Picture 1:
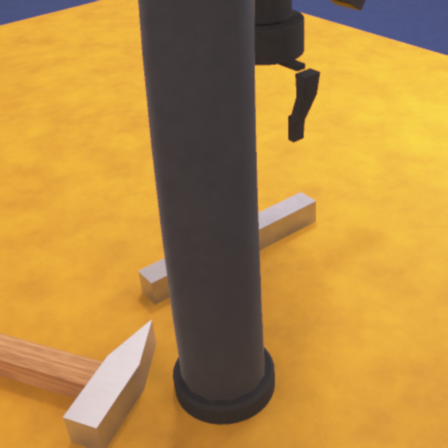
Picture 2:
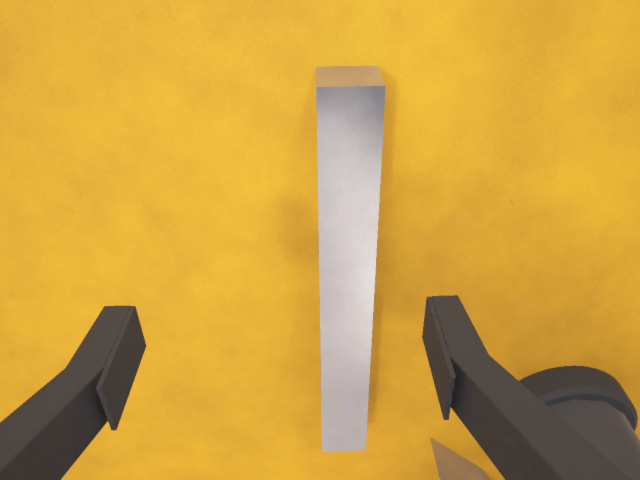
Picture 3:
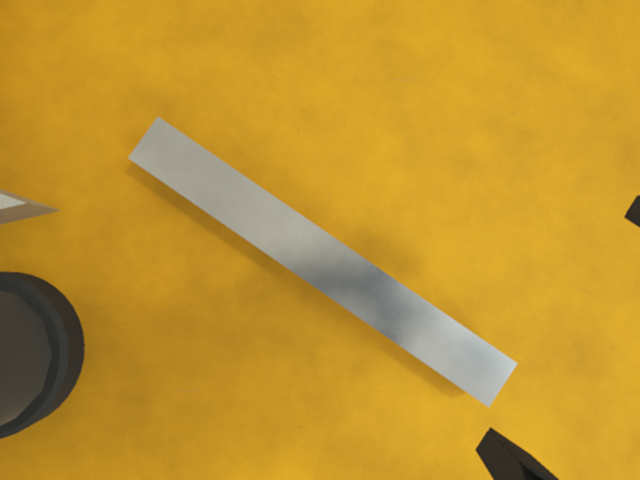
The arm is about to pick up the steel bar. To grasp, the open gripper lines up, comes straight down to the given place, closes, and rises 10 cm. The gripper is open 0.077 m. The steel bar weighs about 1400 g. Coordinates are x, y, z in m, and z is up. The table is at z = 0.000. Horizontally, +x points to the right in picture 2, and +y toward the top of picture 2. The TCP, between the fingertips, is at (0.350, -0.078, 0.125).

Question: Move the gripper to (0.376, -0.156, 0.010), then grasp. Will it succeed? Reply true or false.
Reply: true

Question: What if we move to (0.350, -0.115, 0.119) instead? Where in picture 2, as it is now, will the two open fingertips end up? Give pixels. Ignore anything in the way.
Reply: (167, 400) and (408, 393)

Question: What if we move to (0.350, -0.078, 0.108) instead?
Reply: (155, 287) and (412, 279)
